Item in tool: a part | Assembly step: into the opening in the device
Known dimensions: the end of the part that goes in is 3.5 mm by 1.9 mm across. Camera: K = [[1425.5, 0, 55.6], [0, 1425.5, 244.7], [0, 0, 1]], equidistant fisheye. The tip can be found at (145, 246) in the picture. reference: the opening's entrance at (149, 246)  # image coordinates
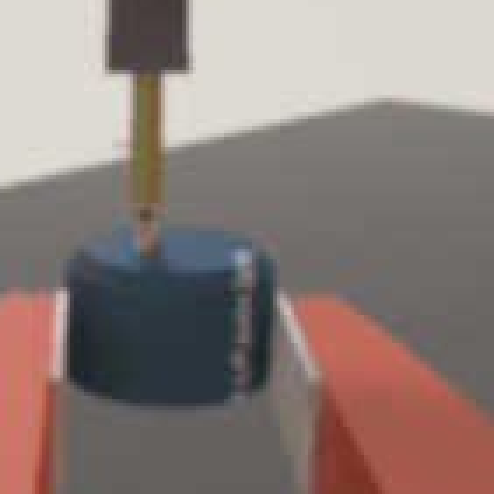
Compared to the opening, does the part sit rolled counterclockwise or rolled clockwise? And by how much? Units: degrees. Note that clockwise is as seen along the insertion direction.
Hard to tell from this view: probably between 8° clockwise and 48° counterclockwise. I'd look again from closer, or from another side.
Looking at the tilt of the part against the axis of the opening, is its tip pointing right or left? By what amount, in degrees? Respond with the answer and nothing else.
0°
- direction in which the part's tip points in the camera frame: [0.00, 0.98, 0.22]
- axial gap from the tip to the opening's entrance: 0.2 mm
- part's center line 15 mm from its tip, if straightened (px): (147, 125)
